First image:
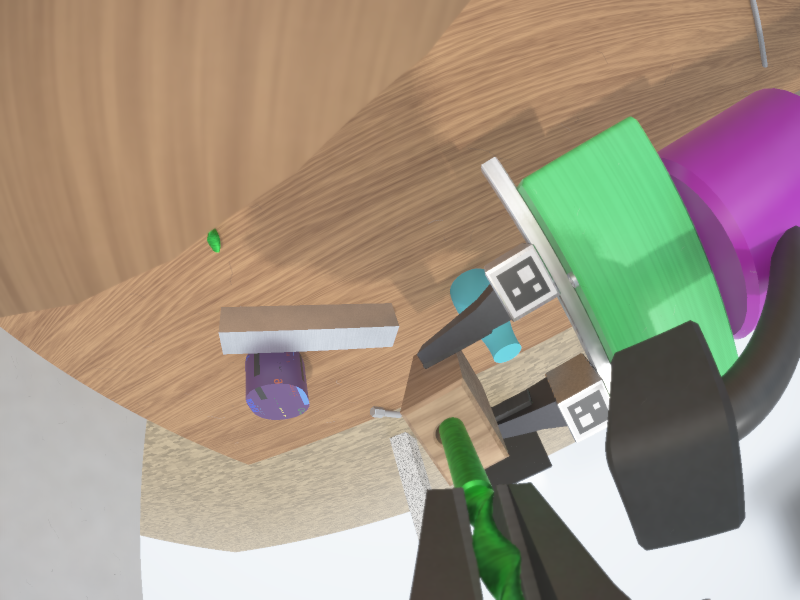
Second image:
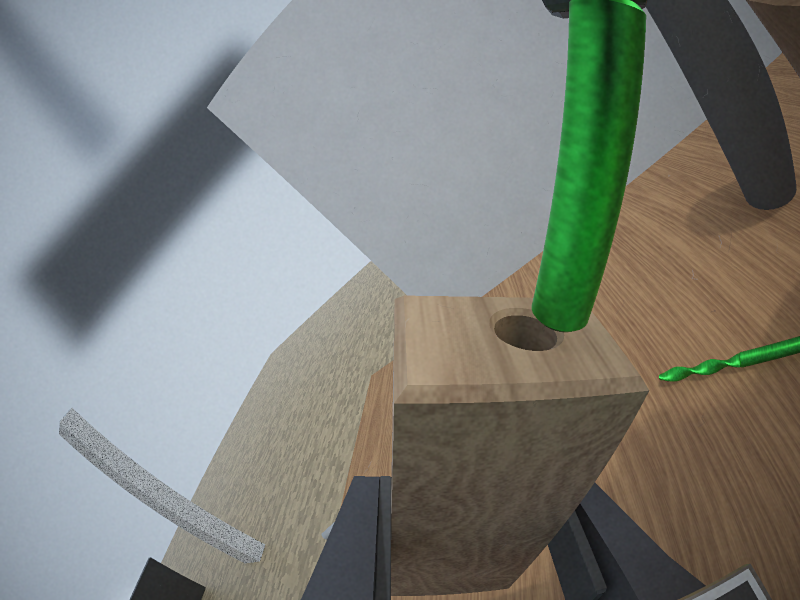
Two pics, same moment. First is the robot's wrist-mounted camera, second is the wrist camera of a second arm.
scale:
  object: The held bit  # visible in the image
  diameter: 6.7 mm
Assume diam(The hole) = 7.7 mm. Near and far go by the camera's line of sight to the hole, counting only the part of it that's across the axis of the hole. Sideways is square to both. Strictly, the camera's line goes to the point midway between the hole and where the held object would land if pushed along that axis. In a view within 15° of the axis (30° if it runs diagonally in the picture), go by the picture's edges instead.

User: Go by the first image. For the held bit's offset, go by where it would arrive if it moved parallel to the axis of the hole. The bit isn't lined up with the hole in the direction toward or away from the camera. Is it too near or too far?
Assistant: Too near
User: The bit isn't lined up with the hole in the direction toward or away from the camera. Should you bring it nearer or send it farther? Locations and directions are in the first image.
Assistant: Farther
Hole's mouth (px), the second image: (527, 327)
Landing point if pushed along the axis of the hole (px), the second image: (553, 336)
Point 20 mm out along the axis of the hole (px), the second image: (558, 151)
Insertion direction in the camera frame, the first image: [0.11, -0.11, 0.99]
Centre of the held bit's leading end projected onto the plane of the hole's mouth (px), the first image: (451, 423)
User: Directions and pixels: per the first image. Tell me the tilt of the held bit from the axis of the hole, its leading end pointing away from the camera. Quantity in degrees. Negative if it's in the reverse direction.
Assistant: 1
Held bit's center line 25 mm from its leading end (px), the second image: (604, 78)
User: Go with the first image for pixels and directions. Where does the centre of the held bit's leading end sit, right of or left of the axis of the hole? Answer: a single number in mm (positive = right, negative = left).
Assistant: 0.6
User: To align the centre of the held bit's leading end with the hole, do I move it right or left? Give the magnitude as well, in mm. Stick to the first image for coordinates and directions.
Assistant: Left, 0.6 mm
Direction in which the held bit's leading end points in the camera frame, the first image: [0.01, -0.09, 1.00]
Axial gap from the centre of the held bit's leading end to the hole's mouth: 2.6 mm
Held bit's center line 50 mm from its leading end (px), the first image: (499, 564)
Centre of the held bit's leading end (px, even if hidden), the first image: (451, 428)
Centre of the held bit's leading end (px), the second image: (558, 317)
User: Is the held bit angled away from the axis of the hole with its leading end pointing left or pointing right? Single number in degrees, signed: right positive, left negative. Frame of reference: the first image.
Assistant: -6
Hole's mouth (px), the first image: (449, 434)
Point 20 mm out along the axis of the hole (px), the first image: (452, 474)
